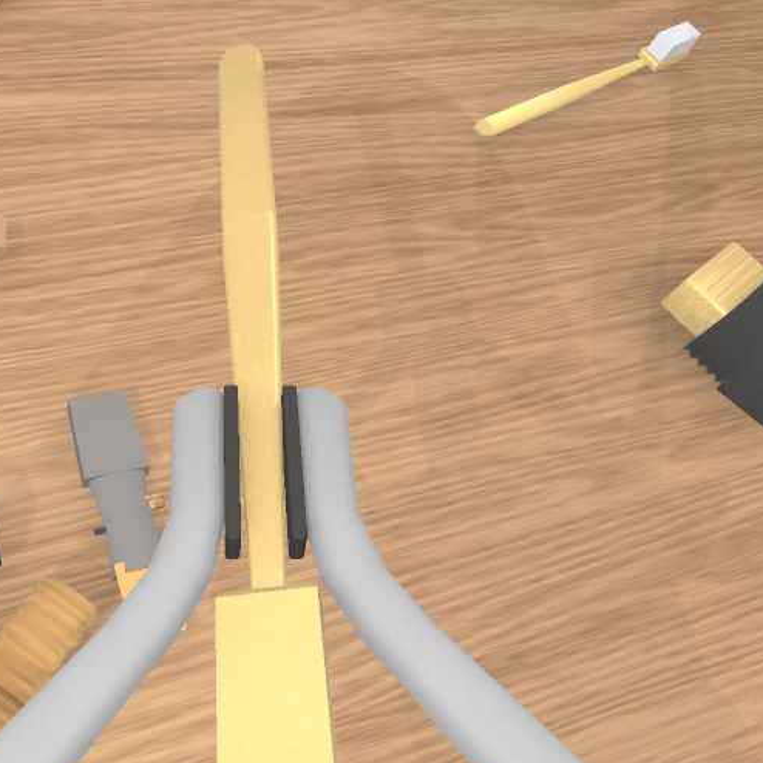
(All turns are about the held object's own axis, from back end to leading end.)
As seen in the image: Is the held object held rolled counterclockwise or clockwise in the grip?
Counterclockwise
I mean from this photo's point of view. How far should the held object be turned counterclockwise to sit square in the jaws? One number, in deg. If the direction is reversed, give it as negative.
-13
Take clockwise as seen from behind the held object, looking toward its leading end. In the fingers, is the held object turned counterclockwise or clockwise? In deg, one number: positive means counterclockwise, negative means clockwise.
13
